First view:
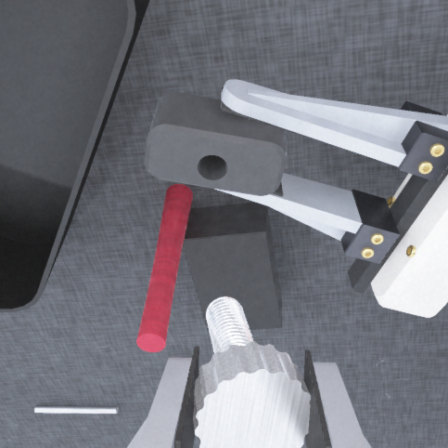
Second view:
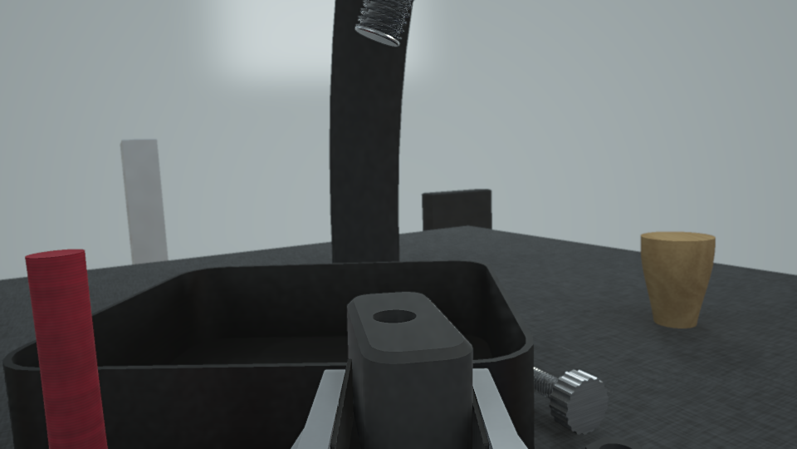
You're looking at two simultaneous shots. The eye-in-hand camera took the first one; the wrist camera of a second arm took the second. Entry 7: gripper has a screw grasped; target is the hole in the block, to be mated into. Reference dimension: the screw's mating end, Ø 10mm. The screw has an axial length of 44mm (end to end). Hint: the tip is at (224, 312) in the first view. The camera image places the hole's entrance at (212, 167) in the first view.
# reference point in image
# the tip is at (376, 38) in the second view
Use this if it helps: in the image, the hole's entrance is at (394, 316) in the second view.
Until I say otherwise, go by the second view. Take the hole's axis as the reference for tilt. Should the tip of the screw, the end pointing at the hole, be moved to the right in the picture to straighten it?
Yes
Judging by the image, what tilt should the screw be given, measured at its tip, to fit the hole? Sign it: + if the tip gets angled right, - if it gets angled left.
21°
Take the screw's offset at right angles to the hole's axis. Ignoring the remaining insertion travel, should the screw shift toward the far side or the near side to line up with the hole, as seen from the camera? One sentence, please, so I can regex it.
It should shift toward the far side.
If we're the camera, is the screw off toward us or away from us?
toward us
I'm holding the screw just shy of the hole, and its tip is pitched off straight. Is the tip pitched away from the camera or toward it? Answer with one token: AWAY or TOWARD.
AWAY
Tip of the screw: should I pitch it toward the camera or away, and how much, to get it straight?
Toward, 5°
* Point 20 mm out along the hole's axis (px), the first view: (208, 202)
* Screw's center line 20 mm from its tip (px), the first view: (236, 354)
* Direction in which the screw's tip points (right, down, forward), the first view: [-0.16, -0.31, 0.94]
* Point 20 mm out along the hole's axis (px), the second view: (392, 231)
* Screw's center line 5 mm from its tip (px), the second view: (384, 13)
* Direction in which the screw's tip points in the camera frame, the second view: [-0.34, 0.92, 0.18]
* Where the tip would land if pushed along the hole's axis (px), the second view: (383, 327)
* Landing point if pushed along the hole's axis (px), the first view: (232, 180)
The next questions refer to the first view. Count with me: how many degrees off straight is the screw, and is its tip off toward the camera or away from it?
19 degrees, away from the camera.
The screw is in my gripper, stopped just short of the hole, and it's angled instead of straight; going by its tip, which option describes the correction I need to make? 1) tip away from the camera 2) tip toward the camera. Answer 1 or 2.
2
